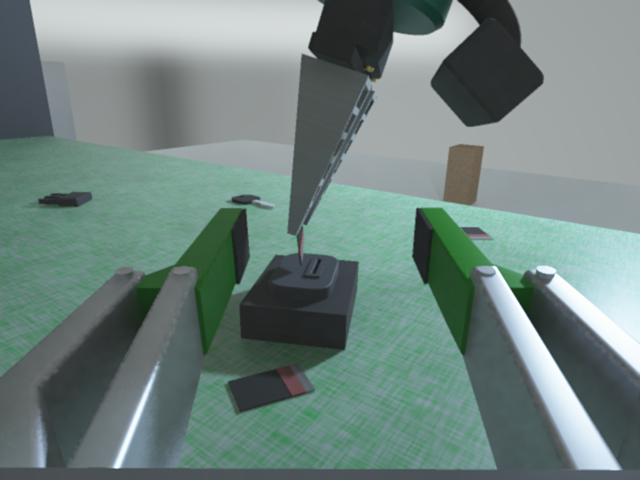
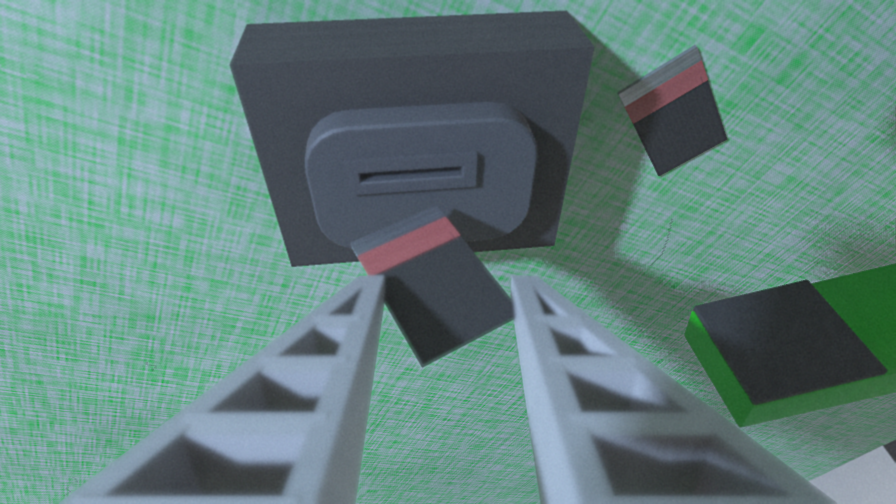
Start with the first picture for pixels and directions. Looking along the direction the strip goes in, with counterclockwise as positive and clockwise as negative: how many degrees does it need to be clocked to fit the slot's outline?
-6°

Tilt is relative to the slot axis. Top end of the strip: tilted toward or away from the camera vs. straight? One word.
toward

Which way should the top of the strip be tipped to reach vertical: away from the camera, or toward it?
away

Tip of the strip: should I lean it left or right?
Left.

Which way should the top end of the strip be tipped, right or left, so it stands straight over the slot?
It should be tipped right.

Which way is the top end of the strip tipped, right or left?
It's tipped left.

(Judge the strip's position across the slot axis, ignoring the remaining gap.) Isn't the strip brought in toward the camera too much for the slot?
No

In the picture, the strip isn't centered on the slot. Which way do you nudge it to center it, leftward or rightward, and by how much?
Rightward, 7 mm

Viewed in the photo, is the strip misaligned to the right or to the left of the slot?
Left

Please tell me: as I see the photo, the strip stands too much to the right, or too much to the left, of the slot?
Too much to the left

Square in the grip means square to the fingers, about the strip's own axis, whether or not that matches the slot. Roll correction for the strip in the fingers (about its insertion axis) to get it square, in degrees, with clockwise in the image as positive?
5°

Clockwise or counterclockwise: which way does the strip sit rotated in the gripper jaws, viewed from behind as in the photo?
Counterclockwise

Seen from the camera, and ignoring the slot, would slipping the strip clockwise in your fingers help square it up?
Yes
